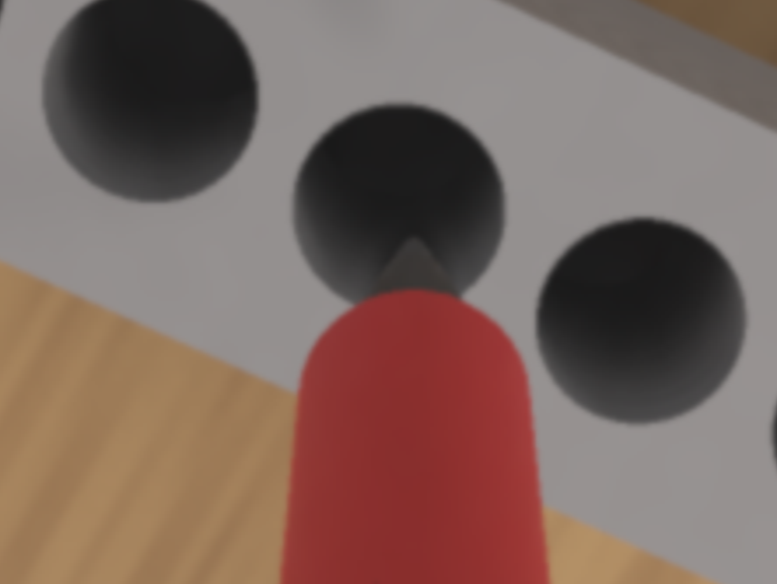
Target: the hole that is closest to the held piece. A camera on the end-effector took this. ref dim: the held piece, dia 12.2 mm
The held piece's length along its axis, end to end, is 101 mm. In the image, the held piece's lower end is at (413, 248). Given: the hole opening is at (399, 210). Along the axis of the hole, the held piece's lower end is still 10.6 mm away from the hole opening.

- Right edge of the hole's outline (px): (506, 210)
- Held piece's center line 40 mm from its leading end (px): (414, 517)
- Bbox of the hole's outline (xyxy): [291, 102, 506, 315]
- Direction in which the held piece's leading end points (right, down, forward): [-0.01, -0.43, 0.91]
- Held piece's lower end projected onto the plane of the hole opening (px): (413, 215)
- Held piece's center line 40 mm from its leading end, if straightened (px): (413, 417)
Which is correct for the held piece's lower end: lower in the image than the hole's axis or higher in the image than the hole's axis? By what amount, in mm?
0 mm
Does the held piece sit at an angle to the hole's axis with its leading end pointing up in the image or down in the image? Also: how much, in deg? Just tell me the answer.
Up, 7.2°
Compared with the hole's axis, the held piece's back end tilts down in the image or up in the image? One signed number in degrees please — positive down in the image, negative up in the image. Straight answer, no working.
7.2
